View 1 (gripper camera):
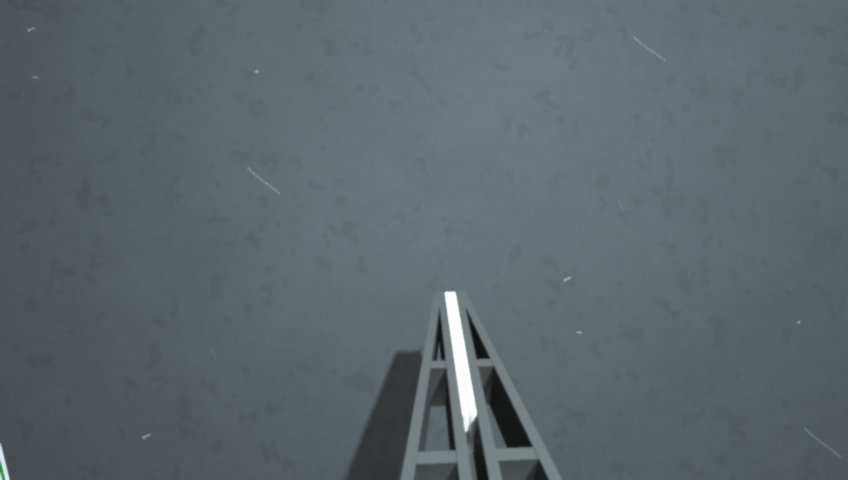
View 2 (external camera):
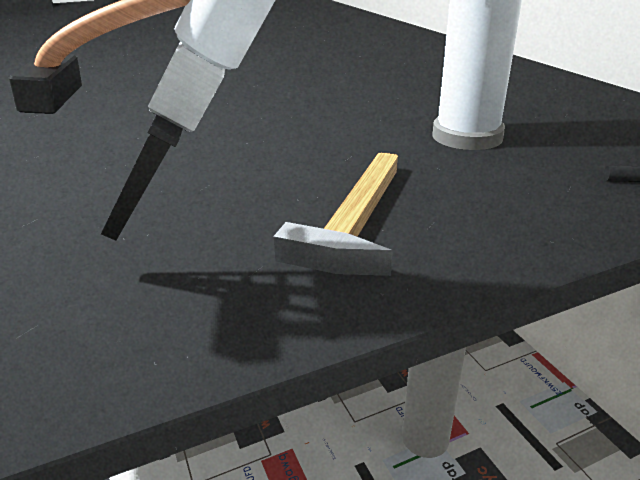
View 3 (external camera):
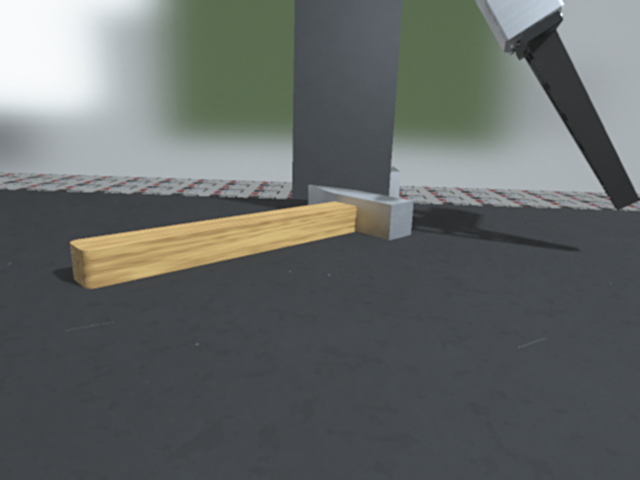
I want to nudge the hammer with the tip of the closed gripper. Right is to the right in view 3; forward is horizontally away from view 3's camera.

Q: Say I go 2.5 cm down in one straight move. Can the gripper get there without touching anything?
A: Yes.
